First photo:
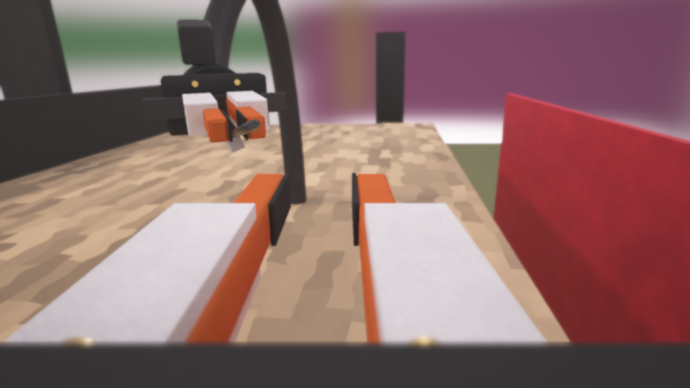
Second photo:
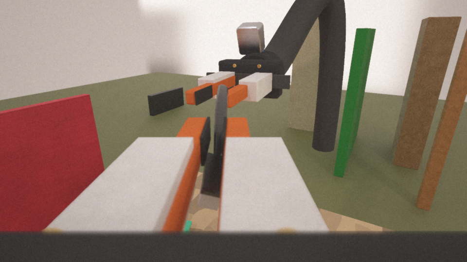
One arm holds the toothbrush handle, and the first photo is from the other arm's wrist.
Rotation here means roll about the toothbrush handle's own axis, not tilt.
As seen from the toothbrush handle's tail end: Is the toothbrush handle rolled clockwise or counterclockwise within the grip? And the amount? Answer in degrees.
clockwise, 18.1°
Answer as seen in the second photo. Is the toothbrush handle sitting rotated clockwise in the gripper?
yes
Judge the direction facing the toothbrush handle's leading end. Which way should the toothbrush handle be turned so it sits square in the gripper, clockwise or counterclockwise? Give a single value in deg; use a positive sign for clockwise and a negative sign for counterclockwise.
18.1
